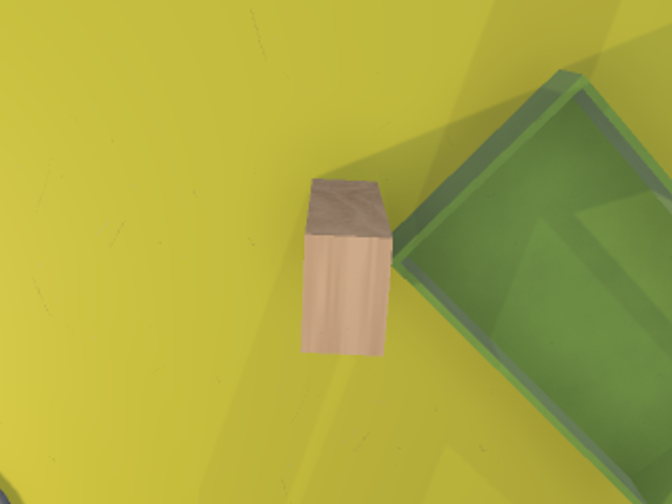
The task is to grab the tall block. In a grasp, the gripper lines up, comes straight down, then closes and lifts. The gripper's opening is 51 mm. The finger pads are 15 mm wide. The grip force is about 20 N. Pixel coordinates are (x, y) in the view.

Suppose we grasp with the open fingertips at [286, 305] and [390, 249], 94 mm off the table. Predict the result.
A finger hits the tall block on the way in.
